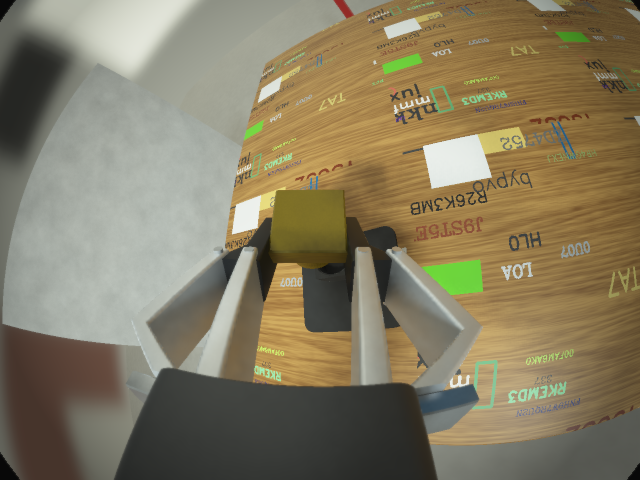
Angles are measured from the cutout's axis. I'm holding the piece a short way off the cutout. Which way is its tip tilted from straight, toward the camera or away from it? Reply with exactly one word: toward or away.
away
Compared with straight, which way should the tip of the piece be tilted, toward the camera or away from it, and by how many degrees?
Toward the camera, 27°
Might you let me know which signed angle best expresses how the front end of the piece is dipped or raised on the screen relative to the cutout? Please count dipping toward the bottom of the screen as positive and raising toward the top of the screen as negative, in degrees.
+21°
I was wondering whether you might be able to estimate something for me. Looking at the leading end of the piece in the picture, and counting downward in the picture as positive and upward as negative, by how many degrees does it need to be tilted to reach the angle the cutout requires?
-21°
